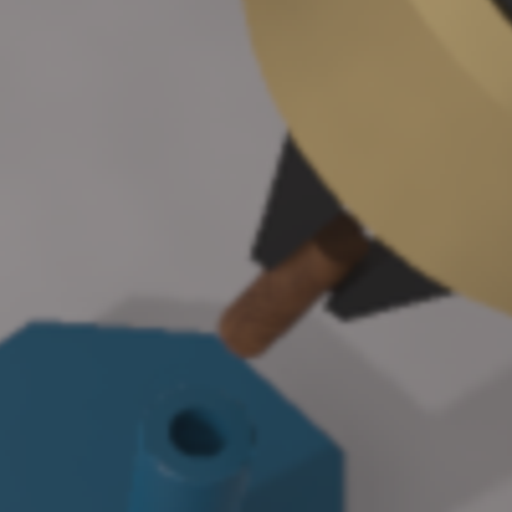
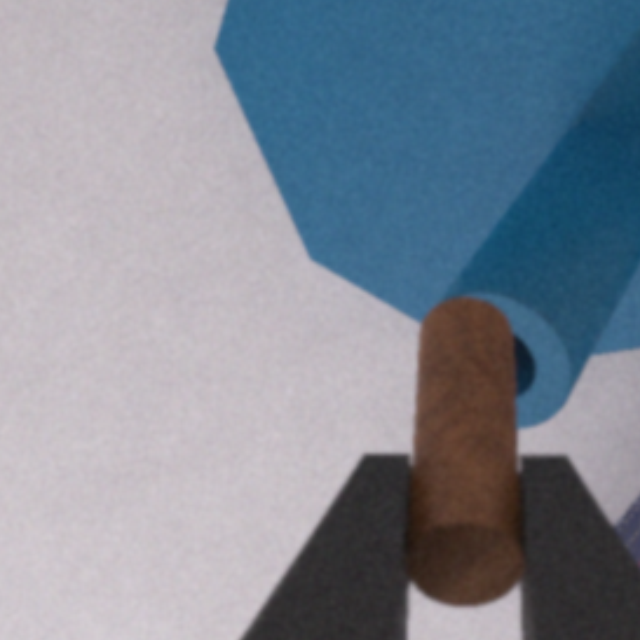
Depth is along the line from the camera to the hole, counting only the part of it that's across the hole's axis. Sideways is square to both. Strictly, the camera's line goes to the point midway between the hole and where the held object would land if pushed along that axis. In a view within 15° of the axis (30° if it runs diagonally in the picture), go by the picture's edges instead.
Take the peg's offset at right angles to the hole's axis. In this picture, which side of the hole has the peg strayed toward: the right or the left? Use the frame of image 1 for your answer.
It has strayed toward the right.

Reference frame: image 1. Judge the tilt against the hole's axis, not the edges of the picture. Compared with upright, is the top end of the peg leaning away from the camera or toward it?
toward

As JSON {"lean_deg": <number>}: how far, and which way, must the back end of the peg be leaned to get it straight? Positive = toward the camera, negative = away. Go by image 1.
{"lean_deg": -6}

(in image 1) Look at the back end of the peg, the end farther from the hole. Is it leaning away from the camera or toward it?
Toward it

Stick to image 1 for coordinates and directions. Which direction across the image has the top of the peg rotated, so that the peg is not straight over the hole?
Right

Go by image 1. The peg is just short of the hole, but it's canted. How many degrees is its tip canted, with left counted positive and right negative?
+19°

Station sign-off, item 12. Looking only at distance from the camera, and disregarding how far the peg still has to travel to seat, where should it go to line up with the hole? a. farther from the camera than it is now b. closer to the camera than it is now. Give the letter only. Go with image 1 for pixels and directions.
b
